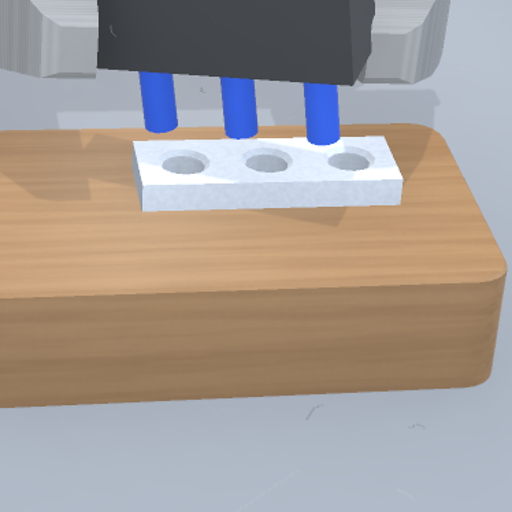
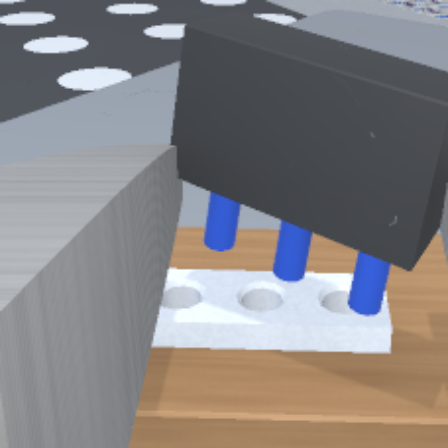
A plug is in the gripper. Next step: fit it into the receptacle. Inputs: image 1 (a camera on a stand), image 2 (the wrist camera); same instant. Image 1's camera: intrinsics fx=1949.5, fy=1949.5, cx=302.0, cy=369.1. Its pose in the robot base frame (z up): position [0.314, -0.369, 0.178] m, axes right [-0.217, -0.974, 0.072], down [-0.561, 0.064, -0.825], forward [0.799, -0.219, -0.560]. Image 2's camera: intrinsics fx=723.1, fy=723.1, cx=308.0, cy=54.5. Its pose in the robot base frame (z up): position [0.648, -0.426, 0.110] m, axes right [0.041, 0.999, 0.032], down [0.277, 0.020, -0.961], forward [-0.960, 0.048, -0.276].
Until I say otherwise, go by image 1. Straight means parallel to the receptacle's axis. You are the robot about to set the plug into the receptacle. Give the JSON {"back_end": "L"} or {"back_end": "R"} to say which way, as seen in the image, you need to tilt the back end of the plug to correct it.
{"back_end": "R"}
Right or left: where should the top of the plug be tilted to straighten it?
right
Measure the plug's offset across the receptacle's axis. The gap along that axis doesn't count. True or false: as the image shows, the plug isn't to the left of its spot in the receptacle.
False
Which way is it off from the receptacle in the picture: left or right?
Left
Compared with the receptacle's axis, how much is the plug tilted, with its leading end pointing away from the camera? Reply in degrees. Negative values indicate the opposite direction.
0.5
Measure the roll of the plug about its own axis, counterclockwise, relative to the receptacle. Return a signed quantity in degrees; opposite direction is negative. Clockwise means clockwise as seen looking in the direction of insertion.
-25.5
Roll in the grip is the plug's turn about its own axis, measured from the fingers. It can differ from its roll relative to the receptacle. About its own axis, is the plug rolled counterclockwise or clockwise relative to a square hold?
clockwise
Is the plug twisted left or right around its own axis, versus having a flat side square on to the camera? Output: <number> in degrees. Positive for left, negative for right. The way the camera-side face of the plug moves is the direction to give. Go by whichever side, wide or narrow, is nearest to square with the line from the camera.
19.1
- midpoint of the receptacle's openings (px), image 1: [267, 159]
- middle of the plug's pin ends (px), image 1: [241, 131]
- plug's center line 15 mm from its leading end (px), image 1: [233, 34]
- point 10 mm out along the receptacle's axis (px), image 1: [271, 96]
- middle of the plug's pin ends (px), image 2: [288, 272]
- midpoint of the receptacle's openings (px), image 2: [262, 296]
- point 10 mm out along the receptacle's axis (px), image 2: [263, 235]
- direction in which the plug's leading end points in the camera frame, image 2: [-0.16, 0.94, 0.29]
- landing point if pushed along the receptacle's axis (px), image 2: [287, 298]
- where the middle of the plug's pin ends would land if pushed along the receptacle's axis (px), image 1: [240, 159]
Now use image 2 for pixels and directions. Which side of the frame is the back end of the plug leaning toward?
Right
